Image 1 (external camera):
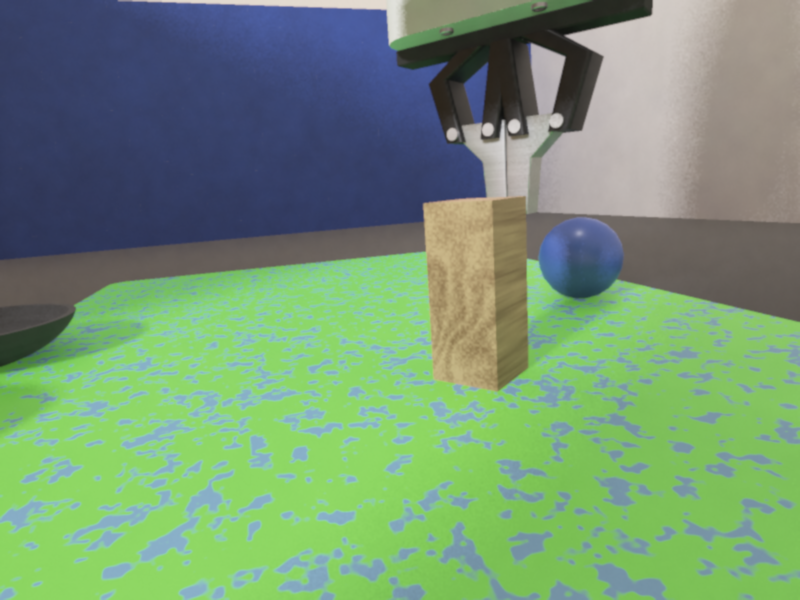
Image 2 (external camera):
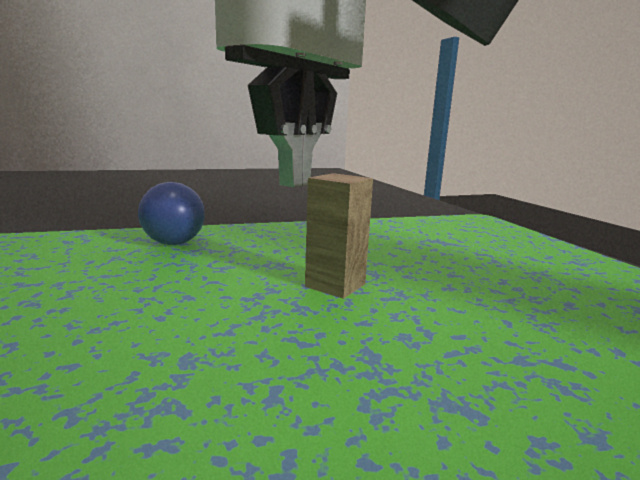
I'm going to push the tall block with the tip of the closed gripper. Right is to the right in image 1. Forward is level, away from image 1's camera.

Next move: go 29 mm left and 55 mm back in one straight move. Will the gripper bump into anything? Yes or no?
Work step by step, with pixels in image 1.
Path of the gripper's tip: (513, 213) to (450, 230)
Height above the table: 54 mm to 54 mm
After 13 mm, a finger hits the tall block at (515, 217).
Answer: Yes
